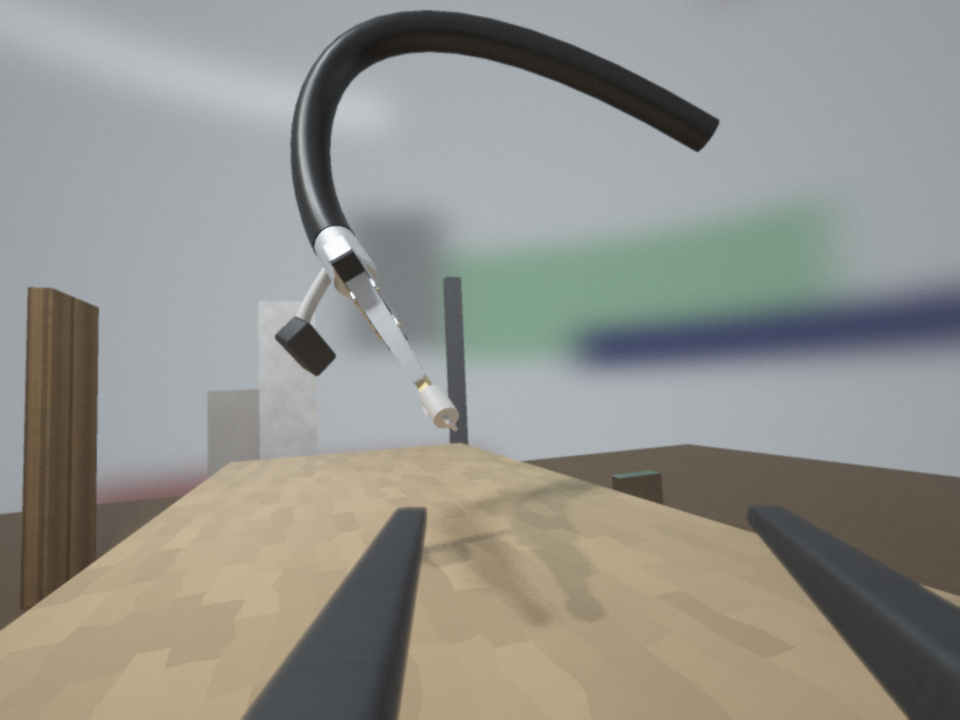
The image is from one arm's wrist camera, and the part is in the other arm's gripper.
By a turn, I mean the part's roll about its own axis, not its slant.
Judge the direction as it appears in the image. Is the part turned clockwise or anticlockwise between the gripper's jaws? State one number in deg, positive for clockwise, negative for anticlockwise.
-11

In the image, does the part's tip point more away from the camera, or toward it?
toward
